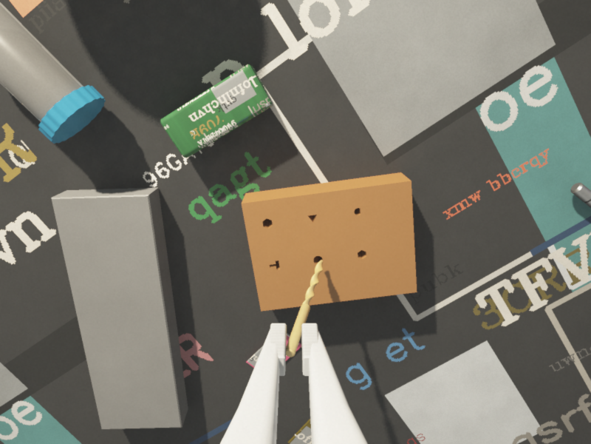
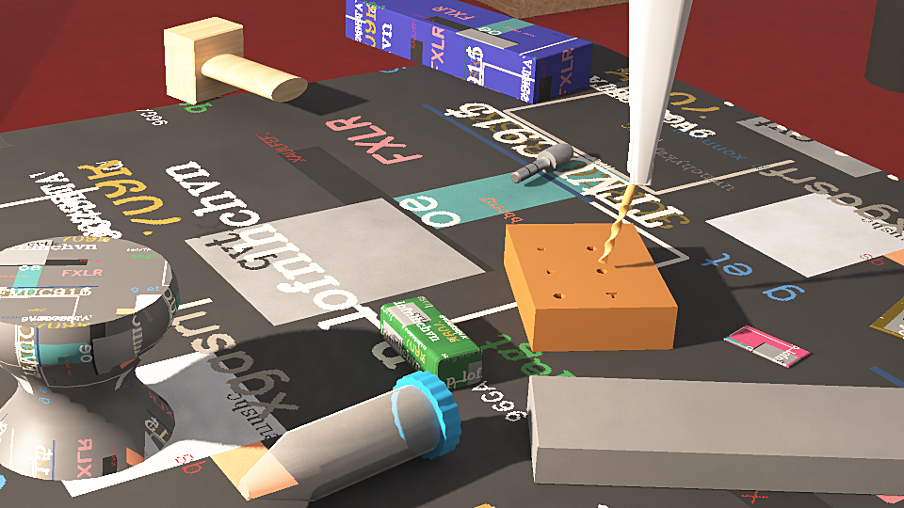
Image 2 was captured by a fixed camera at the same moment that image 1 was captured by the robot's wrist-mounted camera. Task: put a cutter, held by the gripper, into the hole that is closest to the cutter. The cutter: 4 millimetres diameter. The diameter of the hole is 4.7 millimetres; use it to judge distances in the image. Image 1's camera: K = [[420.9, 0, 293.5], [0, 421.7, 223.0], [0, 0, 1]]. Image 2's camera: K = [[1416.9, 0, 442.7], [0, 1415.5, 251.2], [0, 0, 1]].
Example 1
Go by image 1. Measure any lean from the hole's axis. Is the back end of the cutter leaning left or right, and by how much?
Left, 16°
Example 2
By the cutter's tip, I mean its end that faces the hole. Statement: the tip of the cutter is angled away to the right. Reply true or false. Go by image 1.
true
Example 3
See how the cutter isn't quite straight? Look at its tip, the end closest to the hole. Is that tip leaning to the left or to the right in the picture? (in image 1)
Right
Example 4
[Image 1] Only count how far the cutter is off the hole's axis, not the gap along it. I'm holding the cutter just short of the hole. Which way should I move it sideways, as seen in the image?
Left.
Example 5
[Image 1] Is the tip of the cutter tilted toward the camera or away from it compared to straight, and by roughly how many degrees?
Toward the camera, 9°
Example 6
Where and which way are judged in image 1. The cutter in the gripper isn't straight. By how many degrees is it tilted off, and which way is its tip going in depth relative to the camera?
9°, tip toward the camera
